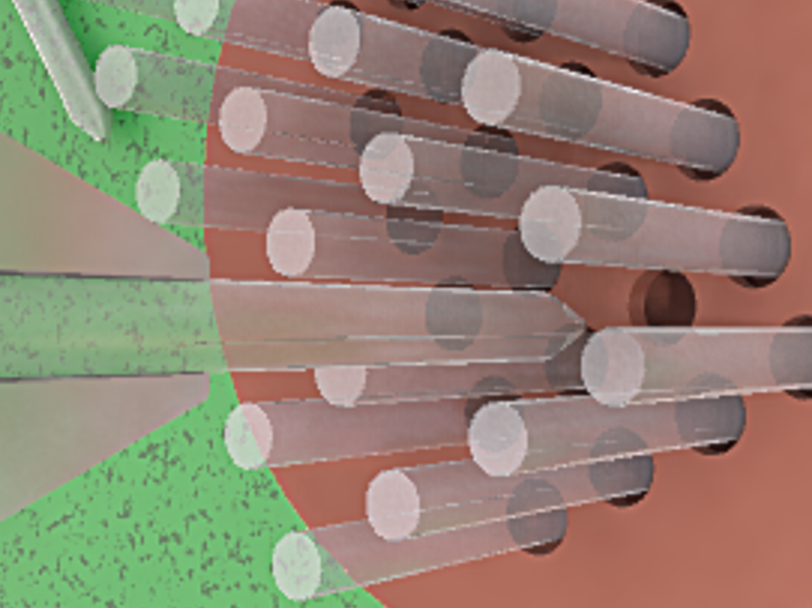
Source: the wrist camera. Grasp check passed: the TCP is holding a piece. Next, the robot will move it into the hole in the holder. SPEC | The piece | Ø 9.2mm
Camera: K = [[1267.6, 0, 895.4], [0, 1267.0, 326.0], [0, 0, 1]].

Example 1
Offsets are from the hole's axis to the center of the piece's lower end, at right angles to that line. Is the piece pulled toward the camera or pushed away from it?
pulled
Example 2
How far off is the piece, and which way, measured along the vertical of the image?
3.2 mm toward the bottom
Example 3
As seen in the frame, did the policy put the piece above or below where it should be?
Below
